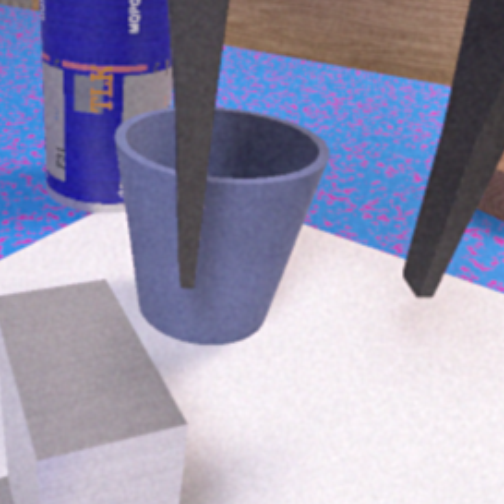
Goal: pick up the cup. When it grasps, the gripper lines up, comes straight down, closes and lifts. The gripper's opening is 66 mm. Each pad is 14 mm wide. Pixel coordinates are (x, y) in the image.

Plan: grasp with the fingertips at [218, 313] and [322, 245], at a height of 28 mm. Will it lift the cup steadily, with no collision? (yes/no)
no
